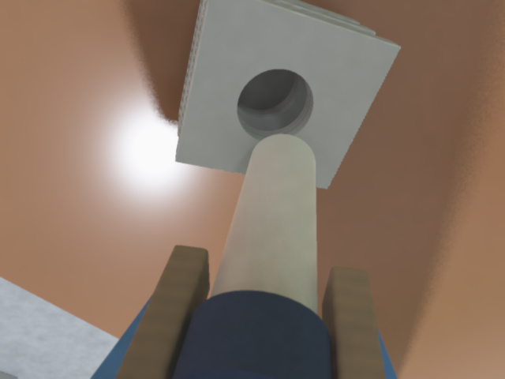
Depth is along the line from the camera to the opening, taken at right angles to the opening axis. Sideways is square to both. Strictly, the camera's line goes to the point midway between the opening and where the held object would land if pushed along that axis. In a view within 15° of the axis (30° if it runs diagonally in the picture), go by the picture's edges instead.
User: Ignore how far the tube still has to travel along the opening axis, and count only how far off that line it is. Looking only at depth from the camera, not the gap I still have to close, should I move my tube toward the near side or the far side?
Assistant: Toward the near side.
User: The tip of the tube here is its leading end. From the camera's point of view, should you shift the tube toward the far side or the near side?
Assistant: The near side
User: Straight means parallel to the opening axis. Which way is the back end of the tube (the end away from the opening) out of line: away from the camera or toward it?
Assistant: Toward it
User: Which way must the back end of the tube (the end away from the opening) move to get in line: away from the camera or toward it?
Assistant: Away from the camera
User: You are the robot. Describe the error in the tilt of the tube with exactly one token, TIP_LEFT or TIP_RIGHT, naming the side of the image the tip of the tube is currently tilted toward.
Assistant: TIP_RIGHT
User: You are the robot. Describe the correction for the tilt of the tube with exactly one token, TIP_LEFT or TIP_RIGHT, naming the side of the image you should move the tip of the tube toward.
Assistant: TIP_LEFT
